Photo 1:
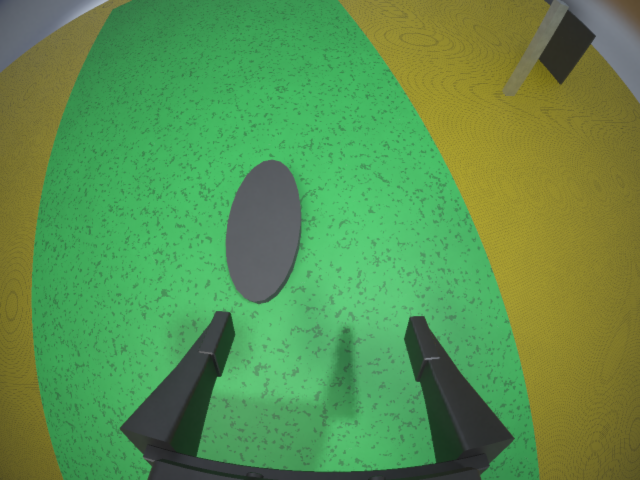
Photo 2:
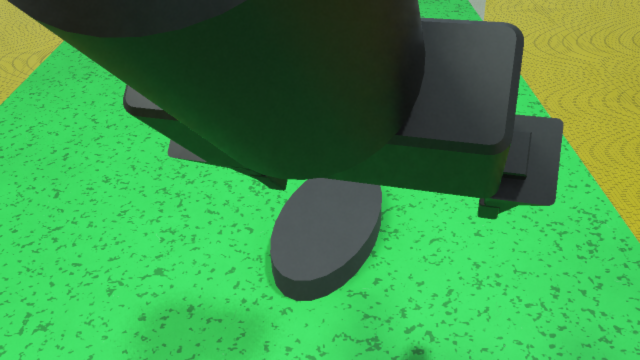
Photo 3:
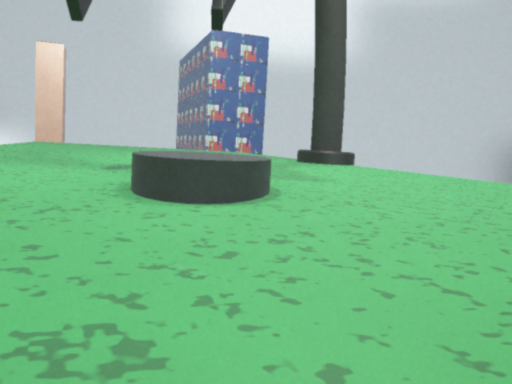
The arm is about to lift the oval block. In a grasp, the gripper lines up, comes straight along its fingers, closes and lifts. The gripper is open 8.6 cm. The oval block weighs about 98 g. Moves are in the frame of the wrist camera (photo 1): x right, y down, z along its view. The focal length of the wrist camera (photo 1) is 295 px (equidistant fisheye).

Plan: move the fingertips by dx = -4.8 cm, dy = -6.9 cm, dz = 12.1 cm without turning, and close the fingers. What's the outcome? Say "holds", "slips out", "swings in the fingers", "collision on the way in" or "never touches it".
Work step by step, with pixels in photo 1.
Open fingertips: [220, 210] and [314, 211]
Their height above the table: 1.3 cm
Way in: clear.
The fingers overlap it by 1.2 cm from their tips.
Width at the pads: 6.4 cm
Once gripped, the pads press on it about 5° from head-on.
Weight: about 98 g
Center of mass: [264, 227]
The pads can hold that.
Answer: holds

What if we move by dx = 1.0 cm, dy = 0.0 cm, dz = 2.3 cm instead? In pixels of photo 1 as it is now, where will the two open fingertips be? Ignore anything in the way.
[262, 313] and [411, 315]

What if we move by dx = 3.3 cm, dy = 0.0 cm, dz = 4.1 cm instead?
[303, 307] and [436, 307]

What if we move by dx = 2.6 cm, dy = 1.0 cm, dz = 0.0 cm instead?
[285, 344] and [451, 342]

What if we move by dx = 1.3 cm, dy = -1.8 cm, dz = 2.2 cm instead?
[266, 283] and [419, 285]

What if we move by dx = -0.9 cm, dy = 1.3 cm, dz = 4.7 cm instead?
[241, 322] and [372, 327]

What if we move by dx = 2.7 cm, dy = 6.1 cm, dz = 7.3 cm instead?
[299, 373] and [408, 372]

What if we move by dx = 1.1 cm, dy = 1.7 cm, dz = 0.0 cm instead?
[256, 356] and [424, 357]

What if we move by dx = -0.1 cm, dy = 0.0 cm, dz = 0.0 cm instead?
[231, 323] and [404, 328]
